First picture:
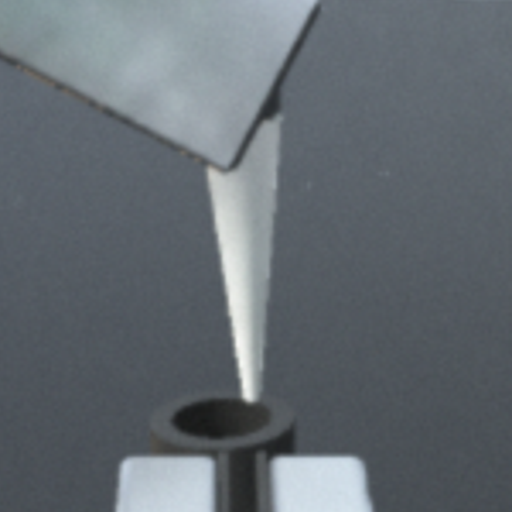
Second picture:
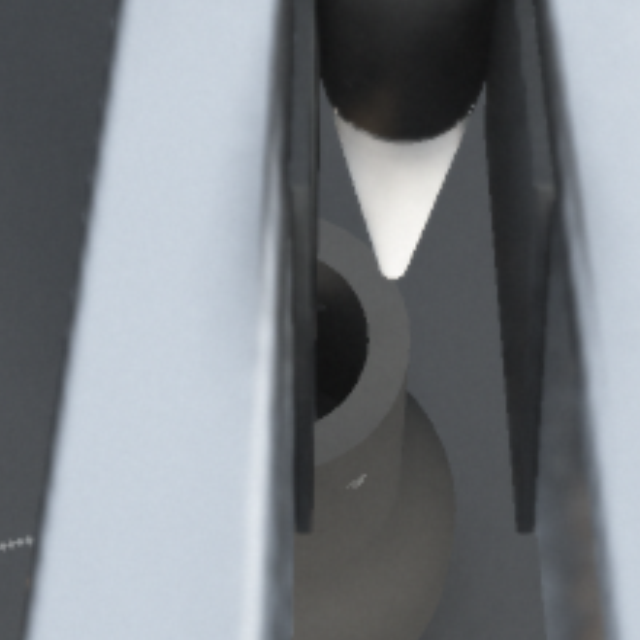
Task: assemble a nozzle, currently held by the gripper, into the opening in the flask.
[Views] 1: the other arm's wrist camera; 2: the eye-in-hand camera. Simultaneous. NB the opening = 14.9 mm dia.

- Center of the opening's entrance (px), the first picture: (221, 417)
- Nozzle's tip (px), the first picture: (252, 398)
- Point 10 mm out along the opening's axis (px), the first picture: (218, 353)
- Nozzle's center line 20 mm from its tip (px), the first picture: (246, 258)
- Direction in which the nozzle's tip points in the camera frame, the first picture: [0.05, 0.88, 0.47]
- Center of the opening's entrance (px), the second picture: (275, 339)
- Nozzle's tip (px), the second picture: (392, 265)
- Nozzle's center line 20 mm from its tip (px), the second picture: (397, 172)
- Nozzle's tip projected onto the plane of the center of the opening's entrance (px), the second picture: (391, 292)
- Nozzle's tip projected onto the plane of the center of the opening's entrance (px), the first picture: (254, 441)
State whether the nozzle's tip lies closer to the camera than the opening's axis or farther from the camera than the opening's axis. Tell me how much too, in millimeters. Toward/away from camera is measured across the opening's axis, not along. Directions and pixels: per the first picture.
9 mm closer
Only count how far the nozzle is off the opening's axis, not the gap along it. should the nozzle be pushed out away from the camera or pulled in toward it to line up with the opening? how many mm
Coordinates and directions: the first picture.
pushed out away from the camera, 9 mm
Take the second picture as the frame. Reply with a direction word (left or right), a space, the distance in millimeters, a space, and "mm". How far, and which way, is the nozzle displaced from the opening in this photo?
right 9 mm
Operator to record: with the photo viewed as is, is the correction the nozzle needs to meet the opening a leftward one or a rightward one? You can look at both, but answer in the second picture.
Leftward
